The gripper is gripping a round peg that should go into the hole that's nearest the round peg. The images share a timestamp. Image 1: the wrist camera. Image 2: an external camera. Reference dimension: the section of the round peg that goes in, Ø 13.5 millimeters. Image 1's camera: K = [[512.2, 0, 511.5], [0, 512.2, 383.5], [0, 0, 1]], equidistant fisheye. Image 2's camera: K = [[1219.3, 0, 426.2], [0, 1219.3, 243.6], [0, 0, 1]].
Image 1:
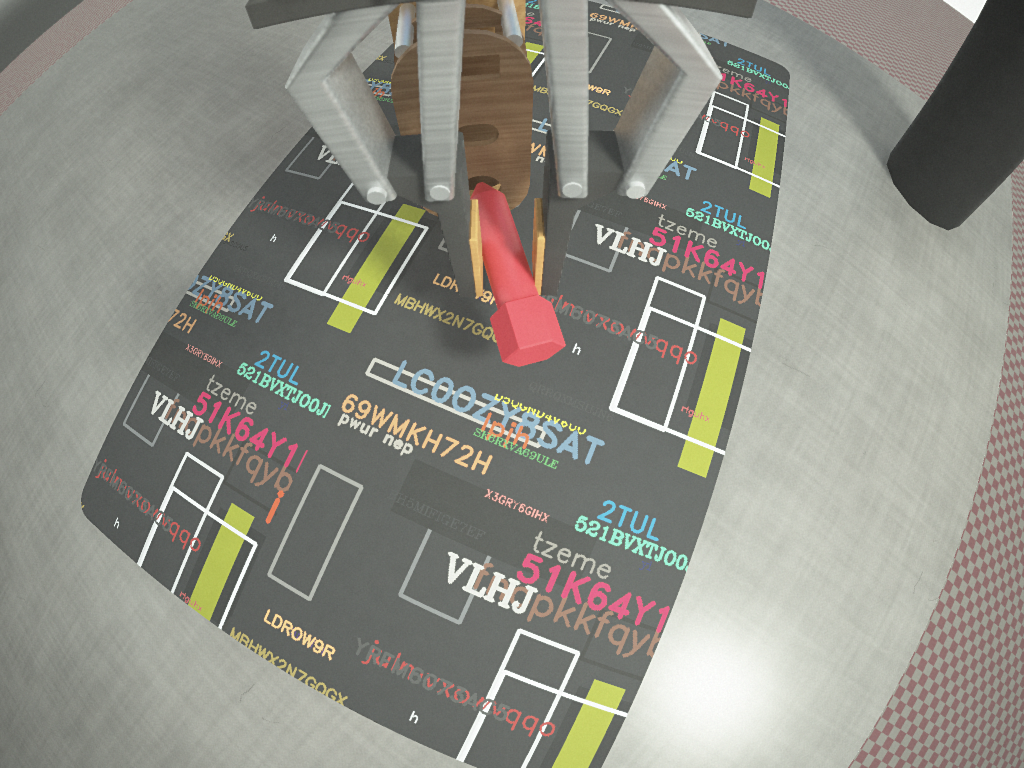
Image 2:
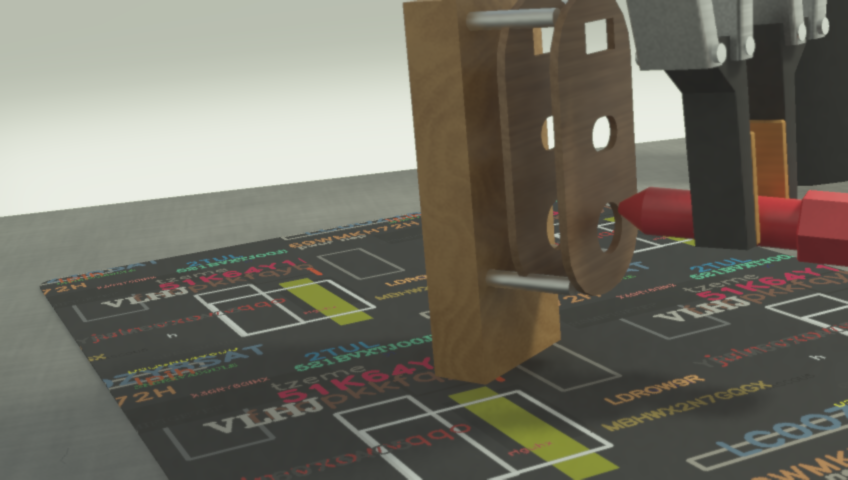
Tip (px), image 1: [480, 185]
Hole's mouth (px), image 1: [480, 189]
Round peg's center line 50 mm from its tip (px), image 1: [520, 310]
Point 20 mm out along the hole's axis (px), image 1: [484, 232]
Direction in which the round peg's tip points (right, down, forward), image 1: [-0.27, -0.93, 0.25]
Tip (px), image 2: [619, 207]
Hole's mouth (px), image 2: [610, 228]
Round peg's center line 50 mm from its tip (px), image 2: [803, 225]
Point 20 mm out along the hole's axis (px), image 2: [675, 232]
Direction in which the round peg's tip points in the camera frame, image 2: [-0.90, -0.11, 0.42]
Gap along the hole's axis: 0.34 cm
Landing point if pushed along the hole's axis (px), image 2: [609, 207]
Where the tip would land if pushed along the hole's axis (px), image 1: [480, 178]
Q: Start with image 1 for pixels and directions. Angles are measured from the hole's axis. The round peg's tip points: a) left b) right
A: a
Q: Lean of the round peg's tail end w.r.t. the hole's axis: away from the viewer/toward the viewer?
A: Away
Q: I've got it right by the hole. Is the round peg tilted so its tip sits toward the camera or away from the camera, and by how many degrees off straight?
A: Tip toward the camera, 5°
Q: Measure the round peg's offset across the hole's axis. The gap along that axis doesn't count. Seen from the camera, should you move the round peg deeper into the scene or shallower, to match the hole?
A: Deeper
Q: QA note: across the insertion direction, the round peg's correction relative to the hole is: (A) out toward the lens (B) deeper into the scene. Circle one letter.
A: B
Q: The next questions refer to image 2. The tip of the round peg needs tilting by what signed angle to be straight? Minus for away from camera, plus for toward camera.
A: -11°
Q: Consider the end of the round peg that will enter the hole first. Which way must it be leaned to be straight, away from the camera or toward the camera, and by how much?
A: Away from the camera, 11°
